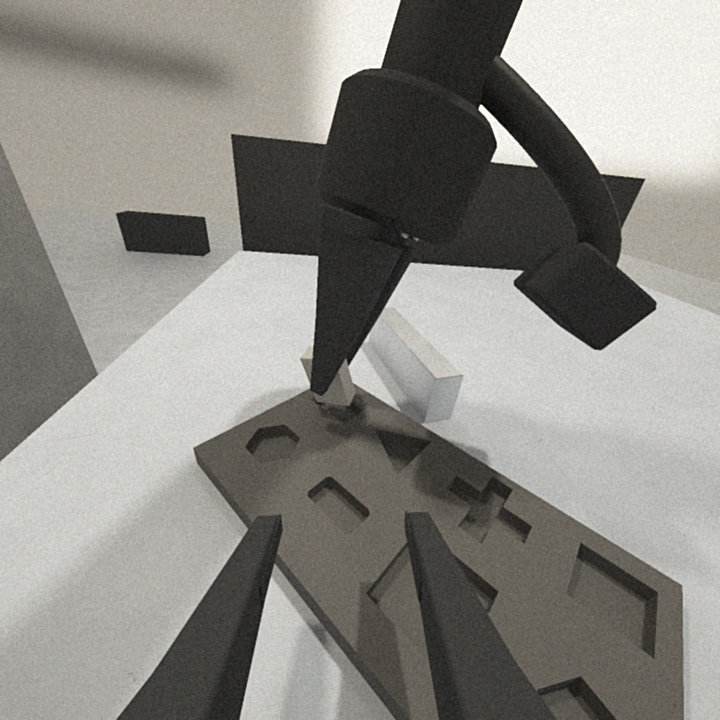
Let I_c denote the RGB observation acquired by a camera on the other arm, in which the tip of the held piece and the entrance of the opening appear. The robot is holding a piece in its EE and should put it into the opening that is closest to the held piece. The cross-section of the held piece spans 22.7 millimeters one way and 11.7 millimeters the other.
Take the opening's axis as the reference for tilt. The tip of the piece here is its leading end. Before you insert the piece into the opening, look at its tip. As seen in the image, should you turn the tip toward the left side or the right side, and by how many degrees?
The left side, 16 degrees

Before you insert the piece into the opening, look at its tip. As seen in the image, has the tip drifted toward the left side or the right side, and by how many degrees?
The right side, 16 degrees

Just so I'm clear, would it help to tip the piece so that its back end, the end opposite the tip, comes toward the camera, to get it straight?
No

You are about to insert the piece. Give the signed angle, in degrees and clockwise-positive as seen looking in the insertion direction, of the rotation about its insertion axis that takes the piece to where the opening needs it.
+22°

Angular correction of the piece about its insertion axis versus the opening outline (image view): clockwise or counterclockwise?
clockwise

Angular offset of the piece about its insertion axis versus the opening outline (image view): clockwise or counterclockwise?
counterclockwise

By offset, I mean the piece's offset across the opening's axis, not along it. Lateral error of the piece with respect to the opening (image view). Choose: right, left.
Left

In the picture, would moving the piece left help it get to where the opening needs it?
No

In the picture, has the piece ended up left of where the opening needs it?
Yes
